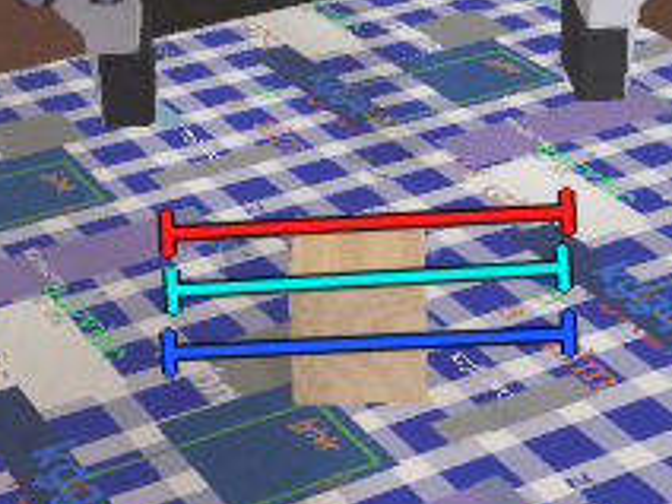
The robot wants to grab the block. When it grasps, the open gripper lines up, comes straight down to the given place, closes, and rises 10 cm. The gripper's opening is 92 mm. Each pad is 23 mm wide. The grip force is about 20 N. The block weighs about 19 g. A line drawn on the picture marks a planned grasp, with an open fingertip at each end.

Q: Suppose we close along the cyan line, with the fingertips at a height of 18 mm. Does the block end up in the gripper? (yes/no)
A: yes
